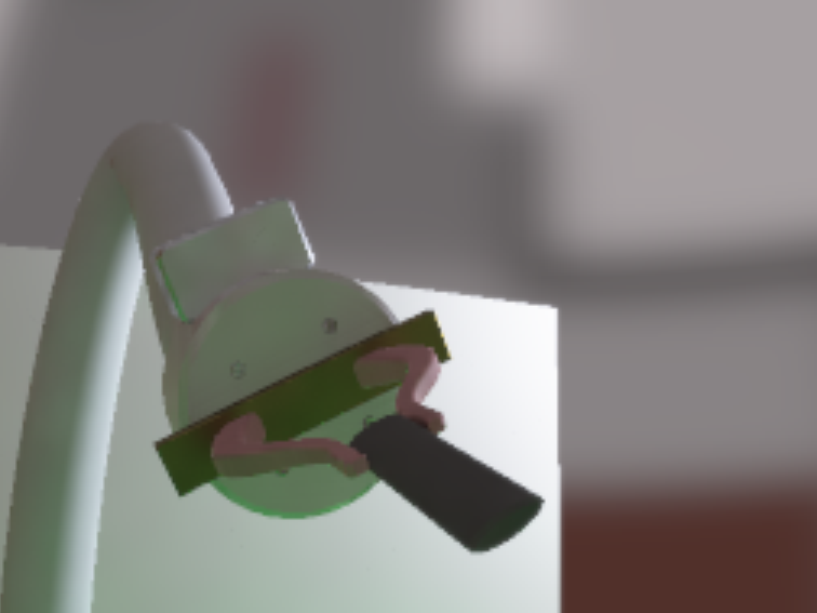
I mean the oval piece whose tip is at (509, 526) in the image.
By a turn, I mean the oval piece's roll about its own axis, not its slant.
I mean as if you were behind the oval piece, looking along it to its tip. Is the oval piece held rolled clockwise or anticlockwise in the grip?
clockwise
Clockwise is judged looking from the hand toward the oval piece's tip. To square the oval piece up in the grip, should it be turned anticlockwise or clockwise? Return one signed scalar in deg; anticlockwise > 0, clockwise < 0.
7
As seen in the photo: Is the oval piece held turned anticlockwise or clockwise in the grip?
anticlockwise
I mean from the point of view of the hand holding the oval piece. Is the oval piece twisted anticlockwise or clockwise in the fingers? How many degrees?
7° clockwise
